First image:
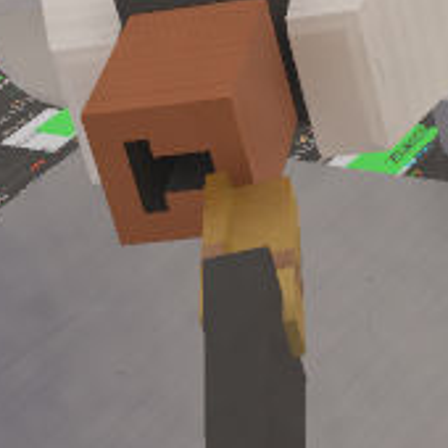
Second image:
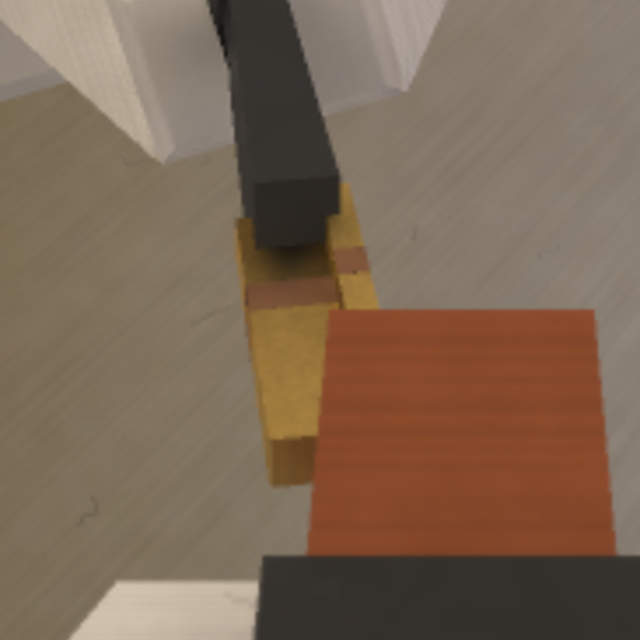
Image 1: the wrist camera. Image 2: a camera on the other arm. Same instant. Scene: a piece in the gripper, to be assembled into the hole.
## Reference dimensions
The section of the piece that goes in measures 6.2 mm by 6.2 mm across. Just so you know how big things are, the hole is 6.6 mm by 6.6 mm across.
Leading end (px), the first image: (254, 199)
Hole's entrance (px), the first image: (174, 173)
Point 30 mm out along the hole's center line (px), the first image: (72, 441)
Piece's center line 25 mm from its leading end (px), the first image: (255, 408)
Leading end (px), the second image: (334, 457)
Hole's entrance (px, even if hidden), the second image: (461, 419)
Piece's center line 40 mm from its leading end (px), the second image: (256, 45)
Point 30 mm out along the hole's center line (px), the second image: (461, 92)
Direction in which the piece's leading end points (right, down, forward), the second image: [0.17, 0.37, -0.91]
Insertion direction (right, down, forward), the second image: [0.00, 0.37, -0.93]
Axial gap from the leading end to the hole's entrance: 0.7 mm
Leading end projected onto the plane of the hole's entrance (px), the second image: (334, 466)
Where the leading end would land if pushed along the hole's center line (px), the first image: (256, 194)
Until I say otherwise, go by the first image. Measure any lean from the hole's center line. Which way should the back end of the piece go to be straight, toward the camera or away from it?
Away from the camera, by 5°.
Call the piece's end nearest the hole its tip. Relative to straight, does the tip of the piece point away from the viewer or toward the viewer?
away
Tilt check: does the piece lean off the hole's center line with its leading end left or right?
Left
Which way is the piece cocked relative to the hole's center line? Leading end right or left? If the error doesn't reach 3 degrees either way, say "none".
Left
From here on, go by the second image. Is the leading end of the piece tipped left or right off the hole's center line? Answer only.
Right
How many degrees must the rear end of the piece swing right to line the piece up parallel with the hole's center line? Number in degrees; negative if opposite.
10
